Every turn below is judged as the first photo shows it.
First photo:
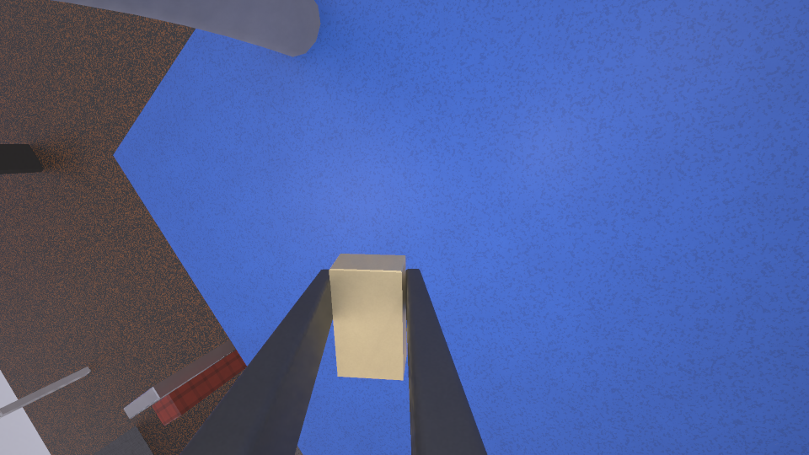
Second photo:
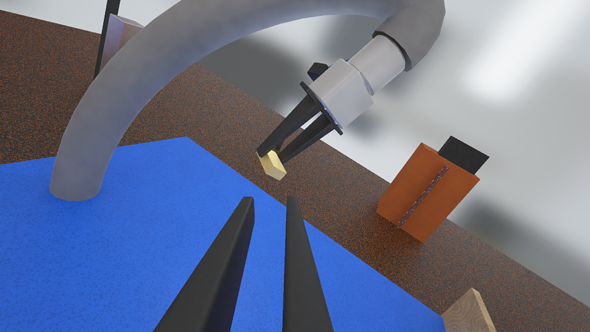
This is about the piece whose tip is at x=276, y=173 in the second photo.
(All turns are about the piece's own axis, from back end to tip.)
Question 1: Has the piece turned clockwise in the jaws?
yes
